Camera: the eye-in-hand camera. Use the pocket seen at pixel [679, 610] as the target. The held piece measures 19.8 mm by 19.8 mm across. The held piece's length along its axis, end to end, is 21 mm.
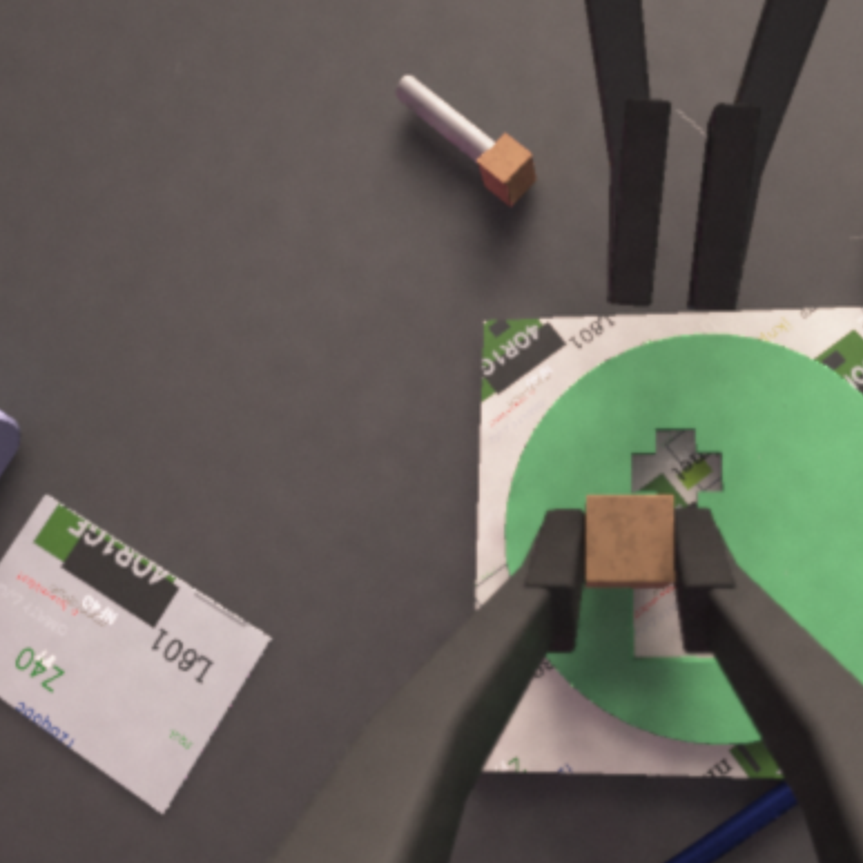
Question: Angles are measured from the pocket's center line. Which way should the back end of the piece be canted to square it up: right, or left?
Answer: It should be canted left.
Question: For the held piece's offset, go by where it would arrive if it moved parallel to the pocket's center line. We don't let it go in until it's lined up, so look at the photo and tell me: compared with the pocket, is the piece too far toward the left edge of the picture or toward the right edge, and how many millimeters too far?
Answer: Toward the left edge, 14 mm
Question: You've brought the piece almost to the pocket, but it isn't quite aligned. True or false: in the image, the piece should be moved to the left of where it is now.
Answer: False
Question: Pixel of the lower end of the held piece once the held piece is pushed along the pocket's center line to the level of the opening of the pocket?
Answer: (624, 550)
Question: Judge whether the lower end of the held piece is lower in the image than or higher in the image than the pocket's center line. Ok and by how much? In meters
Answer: Higher, 0.015 m
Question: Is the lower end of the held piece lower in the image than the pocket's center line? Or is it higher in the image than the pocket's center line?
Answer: Higher
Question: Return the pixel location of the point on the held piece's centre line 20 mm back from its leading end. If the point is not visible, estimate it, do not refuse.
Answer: (629, 538)
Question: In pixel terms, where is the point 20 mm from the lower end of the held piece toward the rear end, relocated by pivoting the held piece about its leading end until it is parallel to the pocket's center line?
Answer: (624, 538)
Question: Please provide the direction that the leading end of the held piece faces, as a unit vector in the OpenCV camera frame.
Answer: [0.03, 0.19, 0.98]
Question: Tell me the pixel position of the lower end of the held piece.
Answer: (624, 549)
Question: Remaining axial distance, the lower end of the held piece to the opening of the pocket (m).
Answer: Hard to tell when looking along the axis: about 0.000 to 0.012 m. A side view would help.
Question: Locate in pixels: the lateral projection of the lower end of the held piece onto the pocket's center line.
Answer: (680, 609)
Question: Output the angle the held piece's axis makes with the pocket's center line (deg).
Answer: 3.7°
